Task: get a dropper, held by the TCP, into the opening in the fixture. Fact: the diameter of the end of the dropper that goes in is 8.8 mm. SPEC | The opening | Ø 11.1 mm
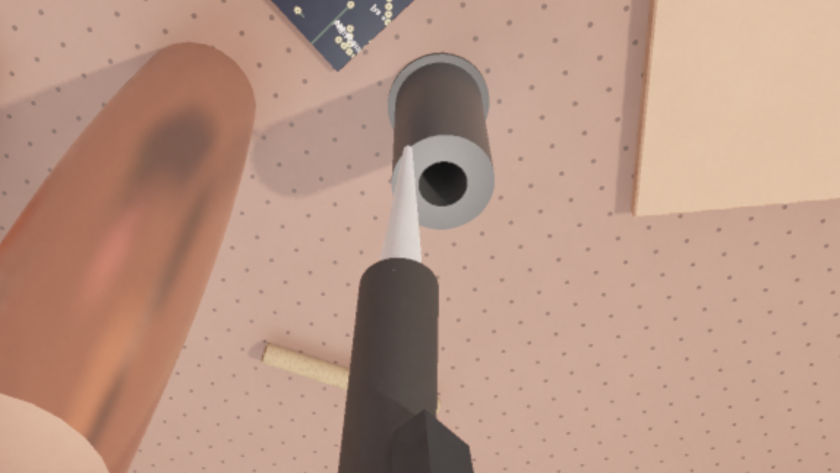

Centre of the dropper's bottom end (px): (407, 149)
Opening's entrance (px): (442, 184)
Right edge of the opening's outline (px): (467, 183)
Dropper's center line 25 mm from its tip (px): (403, 219)
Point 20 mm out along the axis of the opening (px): (445, 228)
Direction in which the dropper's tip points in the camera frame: [0.09, -0.74, 0.66]
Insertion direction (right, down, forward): [0.07, -0.65, 0.76]
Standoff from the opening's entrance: 1.5 mm
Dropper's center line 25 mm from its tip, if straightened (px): (407, 204)
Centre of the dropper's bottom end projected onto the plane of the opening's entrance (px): (407, 146)

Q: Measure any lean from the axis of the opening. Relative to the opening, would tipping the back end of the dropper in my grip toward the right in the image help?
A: Yes

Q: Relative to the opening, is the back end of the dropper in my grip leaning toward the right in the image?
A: No

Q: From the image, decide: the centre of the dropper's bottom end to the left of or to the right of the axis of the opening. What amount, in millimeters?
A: 7.5 mm left

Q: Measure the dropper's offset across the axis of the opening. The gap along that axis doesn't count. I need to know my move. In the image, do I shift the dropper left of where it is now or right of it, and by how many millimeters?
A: Right of it, 7.5 mm

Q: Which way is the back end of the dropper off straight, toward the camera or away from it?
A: Away from the camera, by 8°.

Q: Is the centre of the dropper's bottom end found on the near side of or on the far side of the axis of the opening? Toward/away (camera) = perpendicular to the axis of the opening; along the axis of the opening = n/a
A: Near side

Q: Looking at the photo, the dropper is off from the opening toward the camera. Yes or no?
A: Yes
